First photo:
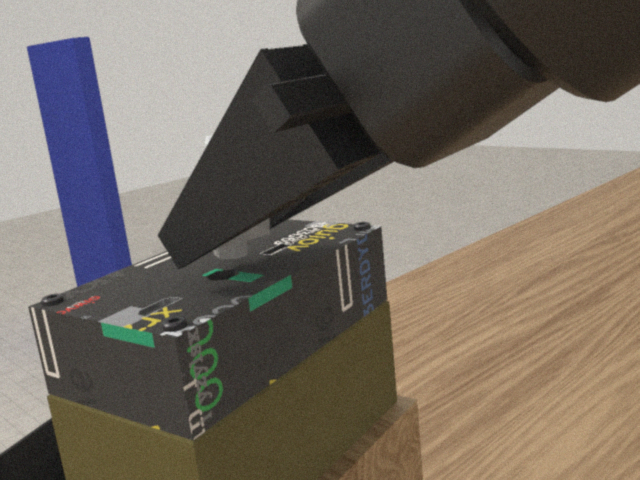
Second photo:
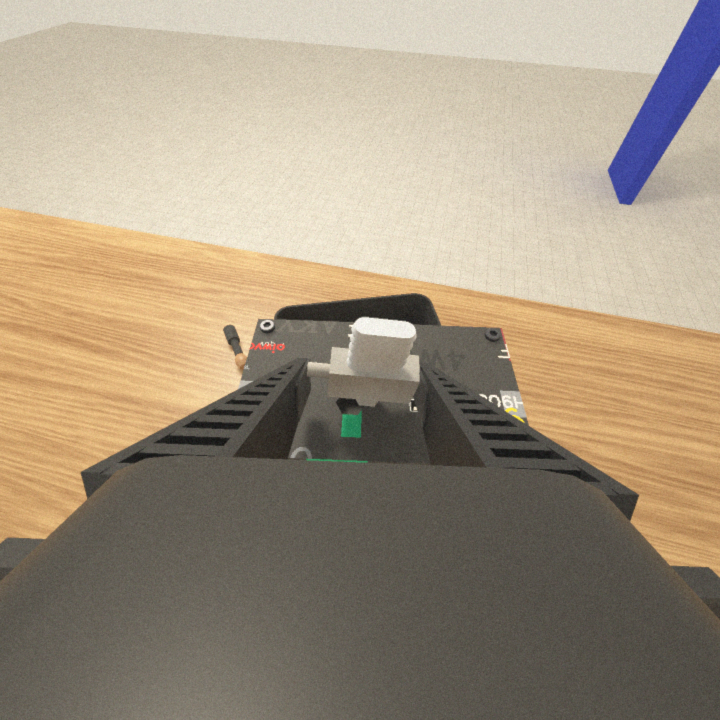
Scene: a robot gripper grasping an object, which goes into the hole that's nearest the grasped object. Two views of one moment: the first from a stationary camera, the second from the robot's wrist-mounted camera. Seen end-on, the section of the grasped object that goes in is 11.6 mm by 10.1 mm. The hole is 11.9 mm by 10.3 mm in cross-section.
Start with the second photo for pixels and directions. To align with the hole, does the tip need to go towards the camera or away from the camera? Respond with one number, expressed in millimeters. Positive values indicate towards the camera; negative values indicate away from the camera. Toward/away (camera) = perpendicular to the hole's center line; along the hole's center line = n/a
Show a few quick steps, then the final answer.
The second photo: tip at [367, 394], hole at [350, 402]
The first photo: tip at [230, 255], hole at [222, 274]
Let g be the gap along the axis, d the offset away from the second photo's camera, and s the offset to the right in the second photo
s ≈ 6.2 mm
In the second photo it looks 3.1 mm out along the axis: 0.52 g + 0.85 d - 0.04 s = 3.1
In the first photo it looks 6.2 mm out along the axis: 0.95 g + 0.21 d + 0.22 s = 6.2
Solving: g = 4.9 mm, d = 1.0 mm
Final answer: 1.0
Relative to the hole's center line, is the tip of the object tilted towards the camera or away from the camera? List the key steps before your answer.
If it were straight, the object would be seen about 33° from end-on
It's seen about 29° from end-on
Its tail end leans 33 - 29 = 4° towards the camera, so its tip points away from the camera
Final answer: Away
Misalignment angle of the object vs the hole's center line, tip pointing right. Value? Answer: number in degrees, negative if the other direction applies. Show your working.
Tip at [367, 394]
30 mm back along its center line: [379, 349]
If it were straight, that would be at [370, 342]
The difference has a component of 9.4 px right
At about 3.2 px/mm, that's 9.4 / 3.2 = 2.9 mm
Its tail end leans asin(2.9 / 30) = 6° that way, so its tip points left
Final answer: -6
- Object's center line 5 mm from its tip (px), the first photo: [230, 241]
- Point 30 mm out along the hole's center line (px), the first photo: [209, 187]
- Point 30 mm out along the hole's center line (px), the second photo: [350, 354]
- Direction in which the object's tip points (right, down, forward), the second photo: [-0.11, 0.55, 0.83]
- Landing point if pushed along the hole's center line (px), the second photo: [366, 401]
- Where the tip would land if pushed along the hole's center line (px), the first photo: [232, 268]
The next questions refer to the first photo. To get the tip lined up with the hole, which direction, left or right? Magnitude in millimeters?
3.5 mm left
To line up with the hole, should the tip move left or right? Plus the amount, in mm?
3.5 mm left
